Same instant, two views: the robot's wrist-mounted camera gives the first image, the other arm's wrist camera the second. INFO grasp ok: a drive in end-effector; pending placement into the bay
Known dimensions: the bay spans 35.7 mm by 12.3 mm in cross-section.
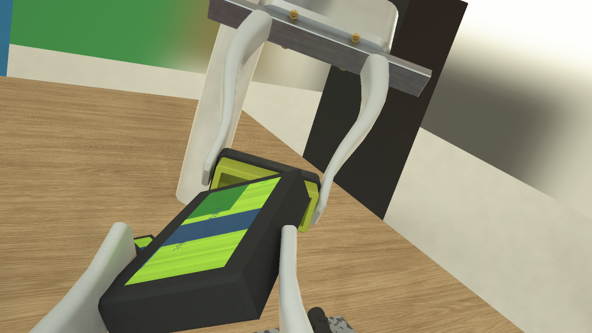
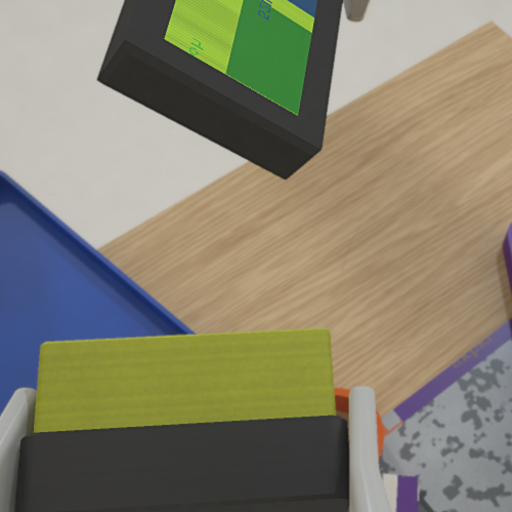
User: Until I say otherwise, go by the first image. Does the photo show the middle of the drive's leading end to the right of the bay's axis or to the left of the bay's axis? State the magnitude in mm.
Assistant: Left, 2.9 mm

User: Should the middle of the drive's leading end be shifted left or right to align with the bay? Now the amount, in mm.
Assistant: Right, 2.9 mm

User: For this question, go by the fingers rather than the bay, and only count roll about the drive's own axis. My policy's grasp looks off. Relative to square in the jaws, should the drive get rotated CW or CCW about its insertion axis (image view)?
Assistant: CW

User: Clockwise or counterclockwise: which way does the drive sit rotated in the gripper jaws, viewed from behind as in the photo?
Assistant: Counterclockwise

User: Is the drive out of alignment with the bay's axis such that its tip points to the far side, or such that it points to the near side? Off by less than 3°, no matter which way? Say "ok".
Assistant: Near side

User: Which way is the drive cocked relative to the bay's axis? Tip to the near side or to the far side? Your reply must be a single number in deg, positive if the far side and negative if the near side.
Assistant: -7

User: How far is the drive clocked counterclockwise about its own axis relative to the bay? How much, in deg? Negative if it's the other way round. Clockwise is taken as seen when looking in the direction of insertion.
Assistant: 34

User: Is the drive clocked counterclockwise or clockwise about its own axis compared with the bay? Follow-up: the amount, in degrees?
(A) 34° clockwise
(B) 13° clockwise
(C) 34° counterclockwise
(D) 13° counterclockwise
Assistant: C

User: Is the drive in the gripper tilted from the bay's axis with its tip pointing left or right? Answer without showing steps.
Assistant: Right

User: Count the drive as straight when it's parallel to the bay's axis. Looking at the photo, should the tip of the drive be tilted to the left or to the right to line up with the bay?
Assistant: To the left.

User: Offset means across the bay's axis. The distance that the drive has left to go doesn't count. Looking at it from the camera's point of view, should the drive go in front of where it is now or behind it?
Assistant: behind

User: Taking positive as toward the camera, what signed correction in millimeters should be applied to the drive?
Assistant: -12.5 mm
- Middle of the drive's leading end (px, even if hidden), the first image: [254, 194]
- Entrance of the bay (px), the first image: [262, 199]
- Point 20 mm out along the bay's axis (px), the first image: [259, 218]
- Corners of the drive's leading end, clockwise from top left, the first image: [205, 193], [298, 171], [306, 196], [214, 216]
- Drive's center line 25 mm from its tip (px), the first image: [229, 230]
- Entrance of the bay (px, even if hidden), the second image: [193, 353]
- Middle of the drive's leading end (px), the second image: [211, 121]
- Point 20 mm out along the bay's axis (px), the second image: [193, 233]
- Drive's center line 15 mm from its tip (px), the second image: [228, 52]
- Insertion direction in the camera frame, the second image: [0.07, 0.91, -0.40]
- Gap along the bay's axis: 32.8 mm
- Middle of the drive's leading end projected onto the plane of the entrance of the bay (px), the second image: [213, 322]
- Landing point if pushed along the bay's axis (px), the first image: [261, 167]
